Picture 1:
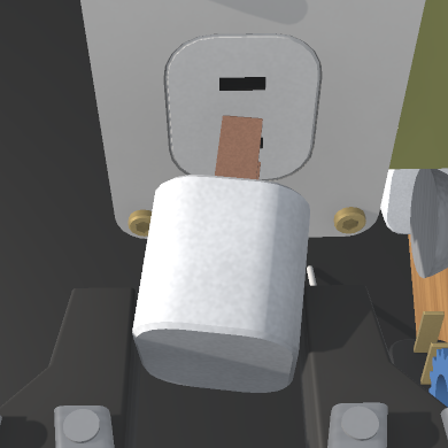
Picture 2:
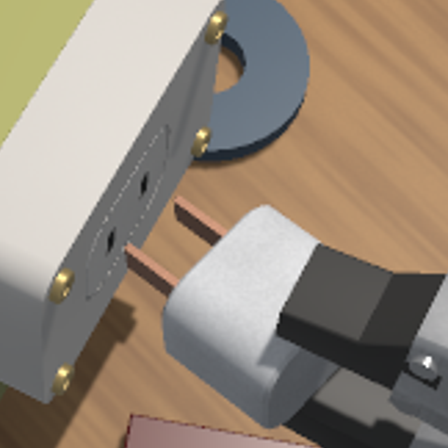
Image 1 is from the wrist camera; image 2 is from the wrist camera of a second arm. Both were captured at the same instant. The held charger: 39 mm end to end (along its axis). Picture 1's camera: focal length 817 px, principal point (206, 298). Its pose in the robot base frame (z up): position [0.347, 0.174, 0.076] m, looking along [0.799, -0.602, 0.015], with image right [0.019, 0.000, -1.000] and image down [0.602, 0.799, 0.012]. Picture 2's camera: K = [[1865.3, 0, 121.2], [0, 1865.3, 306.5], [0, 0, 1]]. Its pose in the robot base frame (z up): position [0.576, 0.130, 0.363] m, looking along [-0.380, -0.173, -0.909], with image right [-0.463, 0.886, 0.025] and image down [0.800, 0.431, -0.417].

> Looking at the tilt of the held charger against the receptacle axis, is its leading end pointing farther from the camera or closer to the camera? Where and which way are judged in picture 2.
farther
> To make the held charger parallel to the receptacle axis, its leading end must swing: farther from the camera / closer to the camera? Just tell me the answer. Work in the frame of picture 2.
closer
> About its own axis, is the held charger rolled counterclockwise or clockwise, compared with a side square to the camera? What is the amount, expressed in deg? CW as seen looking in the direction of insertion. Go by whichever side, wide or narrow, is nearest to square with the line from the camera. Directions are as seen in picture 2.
clockwise, 22.1 deg
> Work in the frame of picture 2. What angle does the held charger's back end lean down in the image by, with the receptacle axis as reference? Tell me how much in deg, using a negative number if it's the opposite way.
10.3
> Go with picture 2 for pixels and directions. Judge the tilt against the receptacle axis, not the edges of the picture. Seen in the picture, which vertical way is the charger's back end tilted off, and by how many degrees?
Down, 10.3°
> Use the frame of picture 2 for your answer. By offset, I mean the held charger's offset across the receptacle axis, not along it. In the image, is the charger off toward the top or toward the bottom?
Bottom
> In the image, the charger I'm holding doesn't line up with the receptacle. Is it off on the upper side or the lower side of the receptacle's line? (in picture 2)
lower
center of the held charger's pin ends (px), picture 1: (242, 140)
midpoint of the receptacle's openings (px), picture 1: (242, 114)
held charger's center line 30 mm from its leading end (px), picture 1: (221, 309)
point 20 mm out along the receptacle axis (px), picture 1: (245, 201)
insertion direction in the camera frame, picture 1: [0.00, -0.80, 0.60]
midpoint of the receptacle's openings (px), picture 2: (127, 213)
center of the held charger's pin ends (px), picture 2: (151, 229)
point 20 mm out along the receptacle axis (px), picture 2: (229, 261)
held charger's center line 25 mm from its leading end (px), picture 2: (260, 310)
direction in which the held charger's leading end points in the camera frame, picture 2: [-0.73, -0.57, 0.38]
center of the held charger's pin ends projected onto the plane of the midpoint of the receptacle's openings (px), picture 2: (125, 217)
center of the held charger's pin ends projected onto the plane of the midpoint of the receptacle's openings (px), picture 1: (241, 119)
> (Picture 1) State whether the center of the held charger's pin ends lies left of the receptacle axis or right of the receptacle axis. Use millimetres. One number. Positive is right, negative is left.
-0.1
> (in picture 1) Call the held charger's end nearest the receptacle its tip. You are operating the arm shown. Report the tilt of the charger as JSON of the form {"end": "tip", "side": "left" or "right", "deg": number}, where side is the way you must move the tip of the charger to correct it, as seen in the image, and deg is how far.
{"end": "tip", "side": "left", "deg": 7.9}
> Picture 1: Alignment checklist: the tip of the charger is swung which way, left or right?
right
